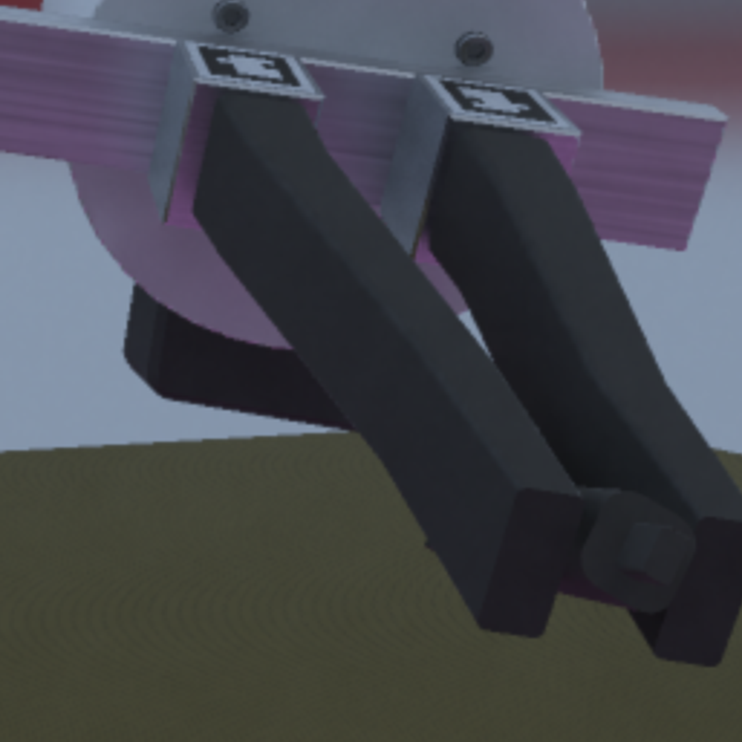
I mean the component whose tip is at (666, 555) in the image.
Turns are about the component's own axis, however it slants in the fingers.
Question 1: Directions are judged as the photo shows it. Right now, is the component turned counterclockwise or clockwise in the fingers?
clockwise
